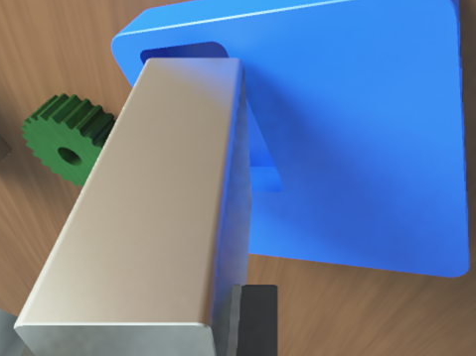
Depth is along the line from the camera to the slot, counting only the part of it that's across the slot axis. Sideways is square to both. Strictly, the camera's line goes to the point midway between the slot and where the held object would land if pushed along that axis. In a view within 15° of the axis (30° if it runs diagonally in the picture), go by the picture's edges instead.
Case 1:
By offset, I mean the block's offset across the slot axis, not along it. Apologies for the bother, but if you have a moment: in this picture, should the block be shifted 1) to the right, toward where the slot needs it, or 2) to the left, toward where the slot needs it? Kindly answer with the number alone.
1

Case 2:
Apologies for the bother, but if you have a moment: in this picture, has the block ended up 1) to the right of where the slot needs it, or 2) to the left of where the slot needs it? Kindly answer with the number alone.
2

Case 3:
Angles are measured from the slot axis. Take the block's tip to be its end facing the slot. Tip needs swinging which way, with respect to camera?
Toward the camera.

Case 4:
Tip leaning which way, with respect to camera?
Away from the camera.

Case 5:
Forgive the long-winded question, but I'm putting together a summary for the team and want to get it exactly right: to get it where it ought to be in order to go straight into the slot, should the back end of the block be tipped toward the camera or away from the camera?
Away

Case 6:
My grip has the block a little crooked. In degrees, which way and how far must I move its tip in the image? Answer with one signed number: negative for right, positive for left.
-13°

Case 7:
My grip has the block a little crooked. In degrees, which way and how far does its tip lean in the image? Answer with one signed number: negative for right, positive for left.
13°

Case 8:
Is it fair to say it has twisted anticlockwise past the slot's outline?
No

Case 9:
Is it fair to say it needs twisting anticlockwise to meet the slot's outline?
Yes

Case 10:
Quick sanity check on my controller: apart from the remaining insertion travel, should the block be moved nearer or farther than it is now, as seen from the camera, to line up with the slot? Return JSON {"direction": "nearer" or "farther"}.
{"direction": "farther"}

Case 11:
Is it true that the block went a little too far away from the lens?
No
